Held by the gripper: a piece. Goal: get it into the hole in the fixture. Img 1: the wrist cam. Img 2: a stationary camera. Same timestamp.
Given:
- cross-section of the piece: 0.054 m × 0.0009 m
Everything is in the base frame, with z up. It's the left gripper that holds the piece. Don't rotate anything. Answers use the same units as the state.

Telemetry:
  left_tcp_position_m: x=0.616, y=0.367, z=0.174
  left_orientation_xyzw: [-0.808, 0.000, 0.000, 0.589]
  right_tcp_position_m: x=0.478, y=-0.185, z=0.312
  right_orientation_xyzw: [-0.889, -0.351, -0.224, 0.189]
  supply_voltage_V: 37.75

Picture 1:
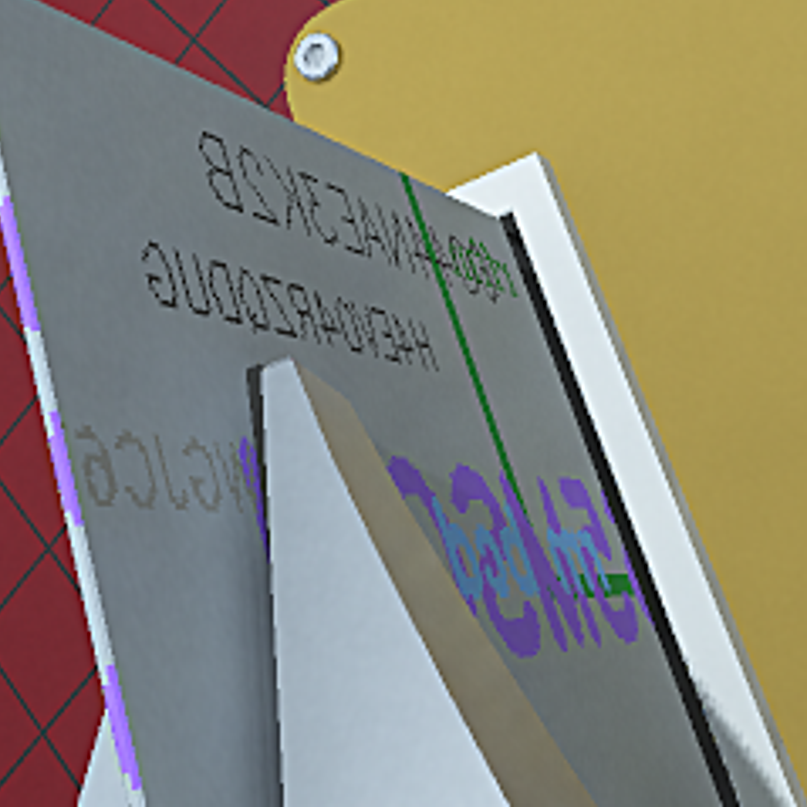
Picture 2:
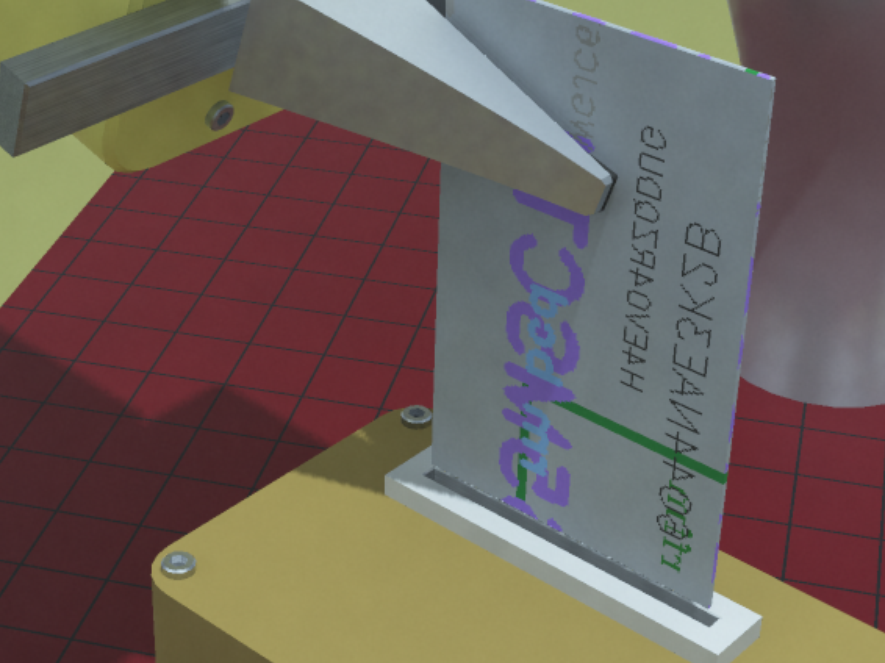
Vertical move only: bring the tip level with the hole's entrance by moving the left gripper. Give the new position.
x=0.616, y=0.367, z=0.172
